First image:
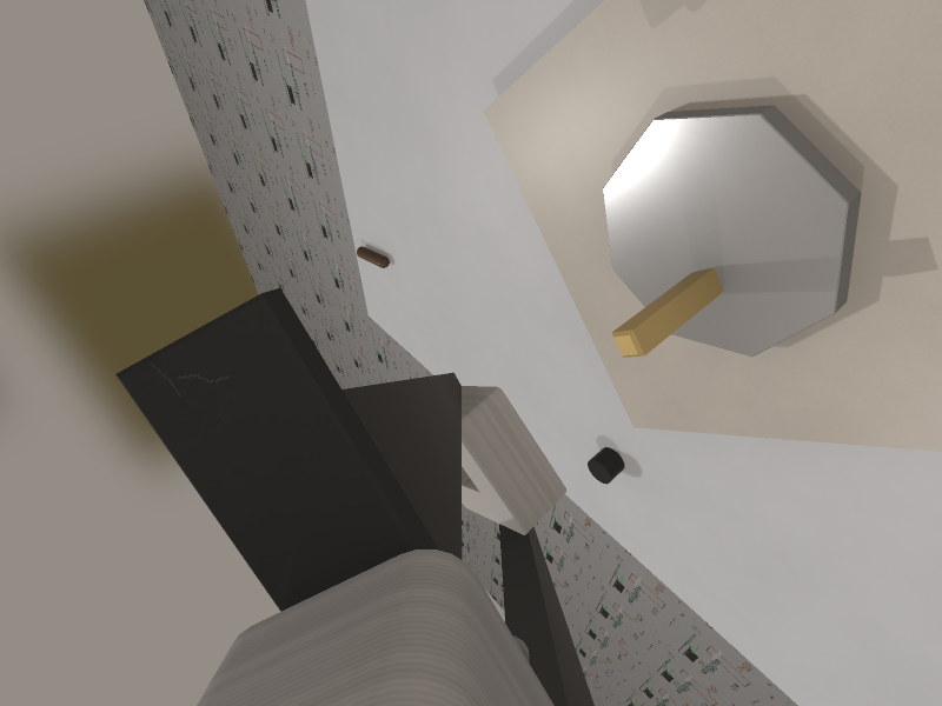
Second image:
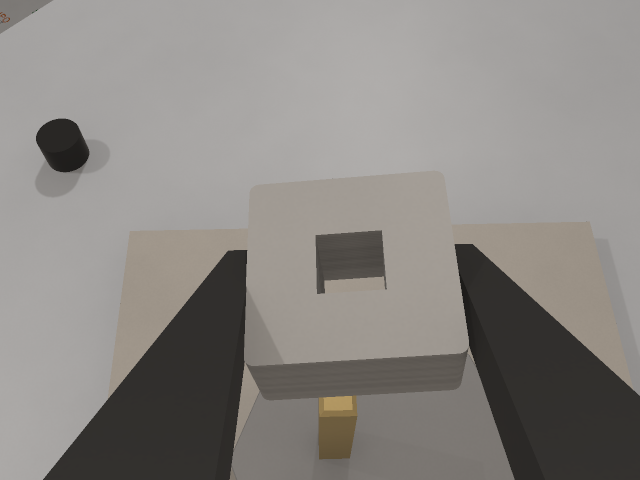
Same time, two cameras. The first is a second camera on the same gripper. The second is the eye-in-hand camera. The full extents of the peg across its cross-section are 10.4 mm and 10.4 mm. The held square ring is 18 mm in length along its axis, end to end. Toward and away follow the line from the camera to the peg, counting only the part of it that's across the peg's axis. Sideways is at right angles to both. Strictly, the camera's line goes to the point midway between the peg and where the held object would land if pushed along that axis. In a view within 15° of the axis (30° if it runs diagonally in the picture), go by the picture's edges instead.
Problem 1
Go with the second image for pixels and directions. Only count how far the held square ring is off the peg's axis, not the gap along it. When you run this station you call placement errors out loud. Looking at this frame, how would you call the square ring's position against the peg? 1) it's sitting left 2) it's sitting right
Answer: 2
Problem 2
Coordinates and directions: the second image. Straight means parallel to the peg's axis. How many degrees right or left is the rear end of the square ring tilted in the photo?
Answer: 6° left.
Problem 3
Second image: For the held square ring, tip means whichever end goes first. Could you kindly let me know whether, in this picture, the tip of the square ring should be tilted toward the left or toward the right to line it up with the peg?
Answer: The tip should be tilted toward the left.
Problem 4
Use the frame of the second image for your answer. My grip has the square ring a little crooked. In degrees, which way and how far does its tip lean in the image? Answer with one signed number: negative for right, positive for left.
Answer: -6°
